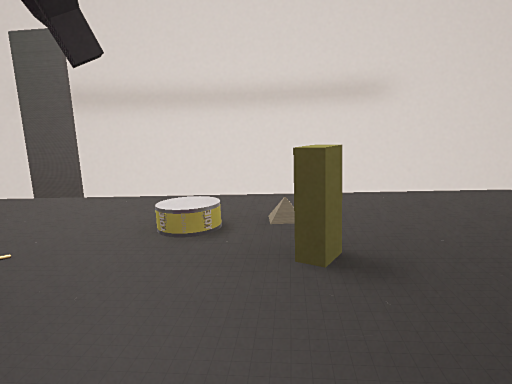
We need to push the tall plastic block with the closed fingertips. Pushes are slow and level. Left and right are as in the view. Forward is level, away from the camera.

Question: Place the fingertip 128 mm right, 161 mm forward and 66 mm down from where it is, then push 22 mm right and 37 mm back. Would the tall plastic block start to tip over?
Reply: Yes
